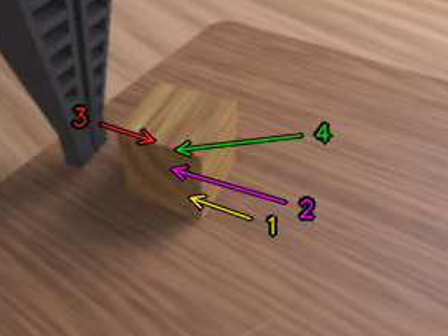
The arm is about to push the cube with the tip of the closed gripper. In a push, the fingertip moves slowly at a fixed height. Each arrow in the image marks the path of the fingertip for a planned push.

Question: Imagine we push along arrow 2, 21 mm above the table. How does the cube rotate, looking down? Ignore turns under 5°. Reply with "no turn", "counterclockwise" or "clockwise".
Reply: clockwise

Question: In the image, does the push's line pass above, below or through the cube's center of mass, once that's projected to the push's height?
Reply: Below it

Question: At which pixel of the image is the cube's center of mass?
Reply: [180, 149]

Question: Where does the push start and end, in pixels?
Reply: From [285, 202] to [172, 169]
